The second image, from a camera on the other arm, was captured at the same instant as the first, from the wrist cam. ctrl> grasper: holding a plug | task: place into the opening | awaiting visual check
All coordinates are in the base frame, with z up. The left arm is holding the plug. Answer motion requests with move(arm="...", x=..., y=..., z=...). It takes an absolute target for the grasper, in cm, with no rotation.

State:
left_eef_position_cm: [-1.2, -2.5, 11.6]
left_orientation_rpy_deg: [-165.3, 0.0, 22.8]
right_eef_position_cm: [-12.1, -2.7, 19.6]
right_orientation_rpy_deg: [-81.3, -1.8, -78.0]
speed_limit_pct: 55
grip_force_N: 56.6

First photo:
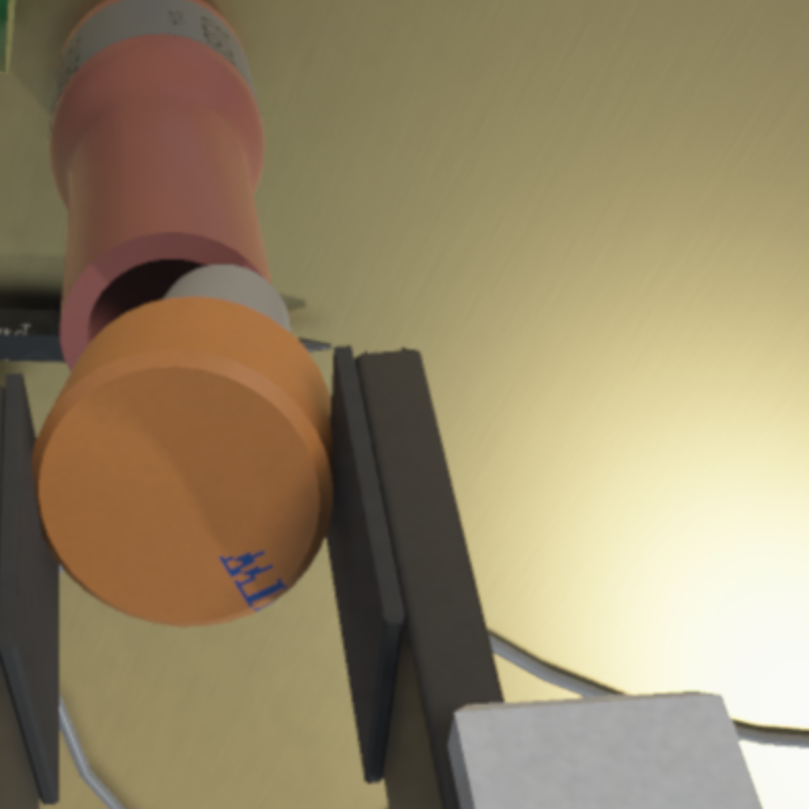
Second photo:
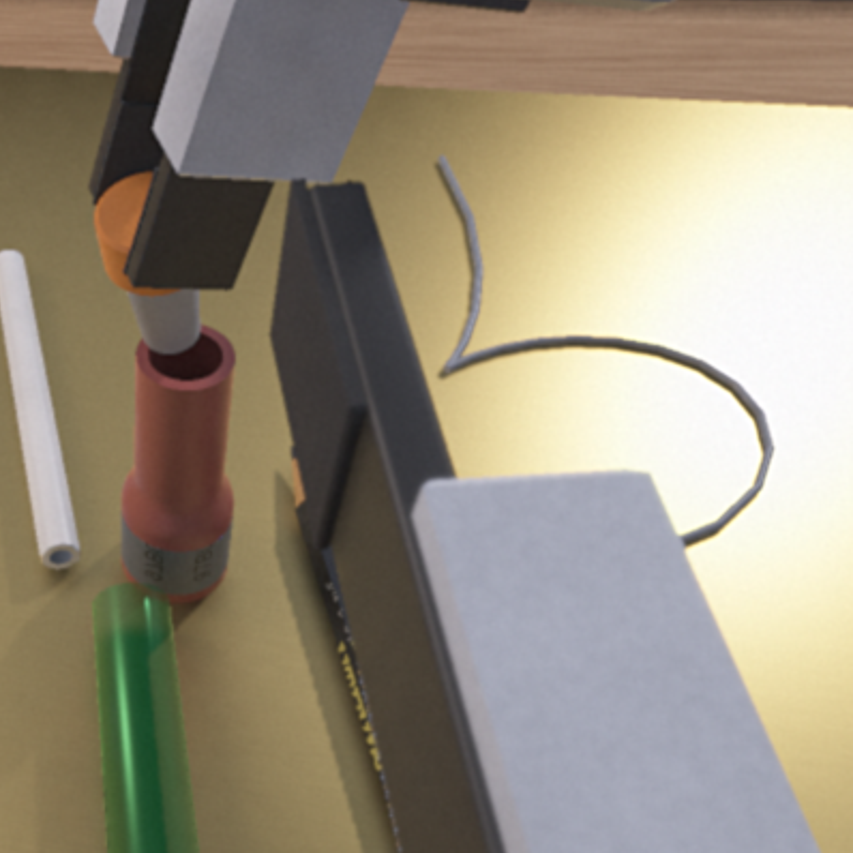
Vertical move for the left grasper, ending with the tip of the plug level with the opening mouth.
move(arm="left", x=-1.2, y=-2.5, z=11.2)
